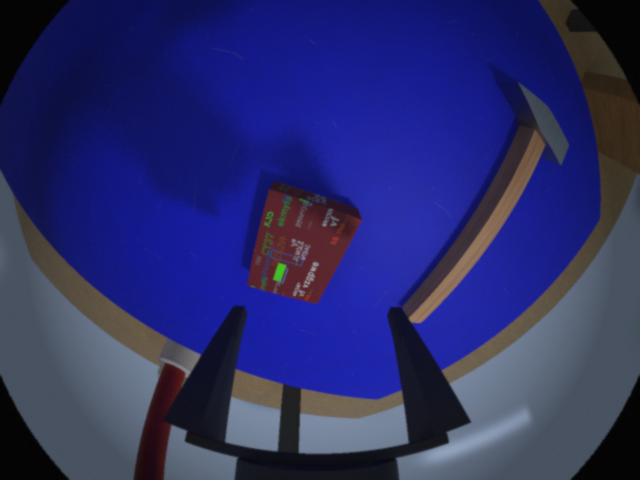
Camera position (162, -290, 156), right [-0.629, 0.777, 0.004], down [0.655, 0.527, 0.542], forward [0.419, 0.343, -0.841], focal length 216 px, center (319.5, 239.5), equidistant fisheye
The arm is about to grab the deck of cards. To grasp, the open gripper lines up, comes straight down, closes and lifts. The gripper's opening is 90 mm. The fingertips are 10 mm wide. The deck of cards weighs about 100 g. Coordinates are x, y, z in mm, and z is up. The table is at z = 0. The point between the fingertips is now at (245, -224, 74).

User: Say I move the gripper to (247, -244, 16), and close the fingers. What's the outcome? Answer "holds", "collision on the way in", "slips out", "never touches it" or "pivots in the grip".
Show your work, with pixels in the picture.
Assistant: Open fingertips: (242, 244) and (353, 245)
Their height above the table: 16 mm
Way in: clear.
The fingers overlap it by 3 mm from their tips.
Width at the pads: 75 mm
Once gripped, the pads press on it about 20° from head-on.
Weight: about 100 g
Center of mass: (297, 250), 11 mm horizontally from the middle of where it's gripped
The pads can hold that.
Answer: holds
